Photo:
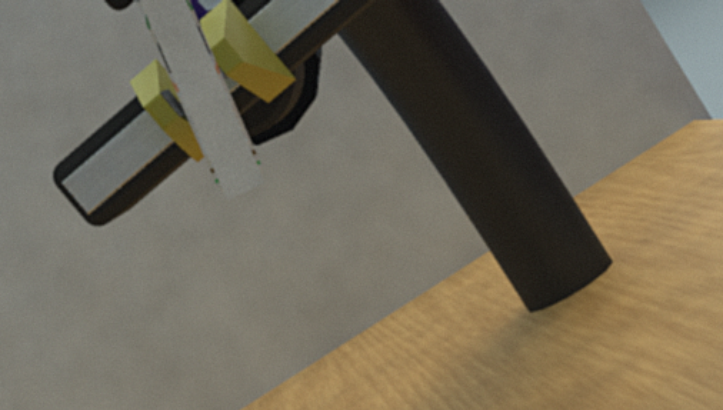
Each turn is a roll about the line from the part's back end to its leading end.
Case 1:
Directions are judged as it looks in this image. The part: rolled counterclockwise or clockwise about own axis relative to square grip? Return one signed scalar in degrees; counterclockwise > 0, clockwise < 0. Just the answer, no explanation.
-16.4

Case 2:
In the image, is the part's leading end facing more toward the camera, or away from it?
toward
